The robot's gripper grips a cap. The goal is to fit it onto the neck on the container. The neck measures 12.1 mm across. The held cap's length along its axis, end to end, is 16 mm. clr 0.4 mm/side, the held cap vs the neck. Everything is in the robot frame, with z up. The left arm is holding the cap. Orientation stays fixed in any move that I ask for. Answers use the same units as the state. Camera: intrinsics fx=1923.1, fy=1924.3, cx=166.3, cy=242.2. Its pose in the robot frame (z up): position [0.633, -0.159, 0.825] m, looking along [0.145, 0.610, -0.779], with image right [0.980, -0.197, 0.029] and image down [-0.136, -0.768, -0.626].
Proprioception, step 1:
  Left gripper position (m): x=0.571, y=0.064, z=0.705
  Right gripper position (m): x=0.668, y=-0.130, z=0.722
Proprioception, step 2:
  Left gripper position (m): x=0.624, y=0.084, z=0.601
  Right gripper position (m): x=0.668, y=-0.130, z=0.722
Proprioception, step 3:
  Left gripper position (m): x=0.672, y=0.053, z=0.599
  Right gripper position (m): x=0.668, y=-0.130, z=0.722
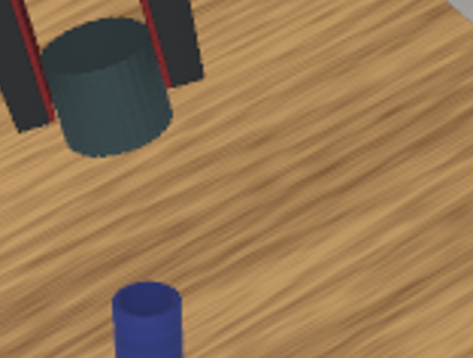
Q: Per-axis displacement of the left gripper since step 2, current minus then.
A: x=0.048, y=-0.031, z=-0.002
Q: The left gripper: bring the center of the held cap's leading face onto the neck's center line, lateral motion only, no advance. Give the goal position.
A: x=0.674, y=0.050, z=0.600
